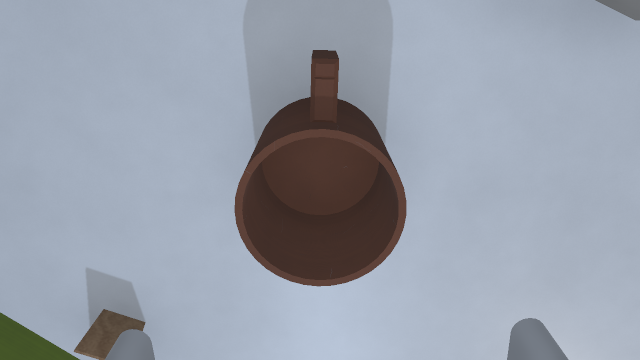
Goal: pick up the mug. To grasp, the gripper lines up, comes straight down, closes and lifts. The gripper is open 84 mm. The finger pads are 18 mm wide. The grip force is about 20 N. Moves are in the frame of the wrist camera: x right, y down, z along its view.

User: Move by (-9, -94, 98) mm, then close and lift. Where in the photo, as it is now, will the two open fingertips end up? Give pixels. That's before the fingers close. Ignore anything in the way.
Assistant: (214, 66) and (399, 60)

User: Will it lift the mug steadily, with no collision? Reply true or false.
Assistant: true
